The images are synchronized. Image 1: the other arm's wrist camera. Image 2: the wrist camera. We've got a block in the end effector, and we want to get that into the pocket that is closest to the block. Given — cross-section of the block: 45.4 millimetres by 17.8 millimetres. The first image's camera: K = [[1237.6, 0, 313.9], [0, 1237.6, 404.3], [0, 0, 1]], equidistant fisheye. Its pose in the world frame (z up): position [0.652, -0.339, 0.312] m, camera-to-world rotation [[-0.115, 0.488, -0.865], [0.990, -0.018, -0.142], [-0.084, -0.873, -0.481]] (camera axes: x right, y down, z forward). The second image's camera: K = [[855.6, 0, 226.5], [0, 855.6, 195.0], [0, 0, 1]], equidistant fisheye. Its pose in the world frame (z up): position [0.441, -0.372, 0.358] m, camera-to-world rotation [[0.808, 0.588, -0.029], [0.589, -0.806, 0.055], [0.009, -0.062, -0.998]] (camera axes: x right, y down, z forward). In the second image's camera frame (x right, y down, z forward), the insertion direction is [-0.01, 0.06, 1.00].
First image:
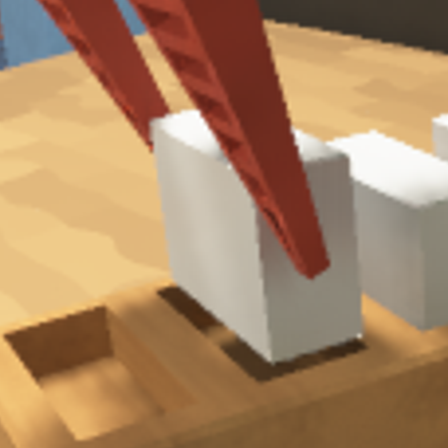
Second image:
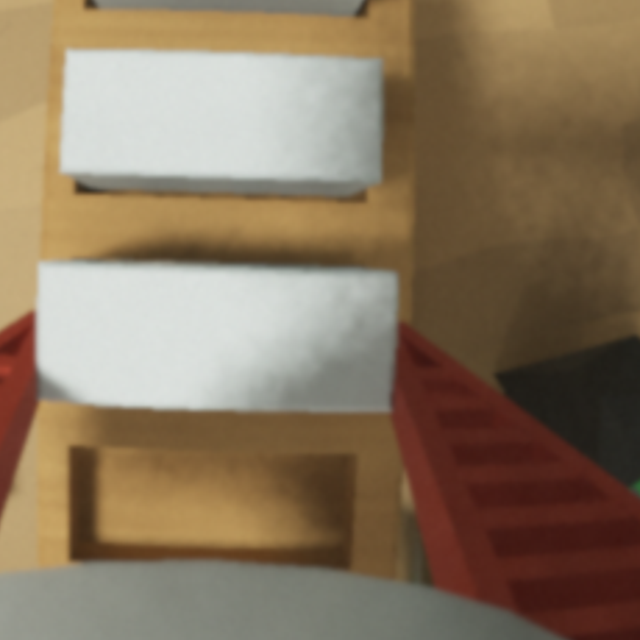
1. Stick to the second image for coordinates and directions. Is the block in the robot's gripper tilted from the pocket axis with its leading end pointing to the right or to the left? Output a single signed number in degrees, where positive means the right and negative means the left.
0

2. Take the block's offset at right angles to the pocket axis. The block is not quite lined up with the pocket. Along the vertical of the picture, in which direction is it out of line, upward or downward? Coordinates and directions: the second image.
Upward

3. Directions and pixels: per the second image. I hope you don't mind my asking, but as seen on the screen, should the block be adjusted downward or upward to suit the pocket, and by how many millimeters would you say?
Downward, 1.6 mm

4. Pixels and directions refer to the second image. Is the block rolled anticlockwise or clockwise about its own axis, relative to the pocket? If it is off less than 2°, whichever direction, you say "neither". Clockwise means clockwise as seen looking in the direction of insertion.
neither
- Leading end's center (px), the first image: (261, 308)
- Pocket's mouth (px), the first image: (254, 317)
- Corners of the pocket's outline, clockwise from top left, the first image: (153, 290), (250, 263), (370, 348), (259, 383)
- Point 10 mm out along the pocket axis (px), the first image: (248, 267)
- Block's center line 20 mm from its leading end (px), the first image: (250, 206)
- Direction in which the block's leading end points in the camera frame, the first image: [0.08, 0.87, 0.48]
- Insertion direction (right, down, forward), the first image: [0.08, 0.87, 0.48]
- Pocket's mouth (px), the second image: (216, 326)
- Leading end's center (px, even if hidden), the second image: (217, 317)
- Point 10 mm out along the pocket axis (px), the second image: (216, 332)
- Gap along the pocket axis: 0.0014 m
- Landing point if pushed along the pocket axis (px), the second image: (217, 317)
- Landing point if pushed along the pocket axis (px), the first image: (262, 315)
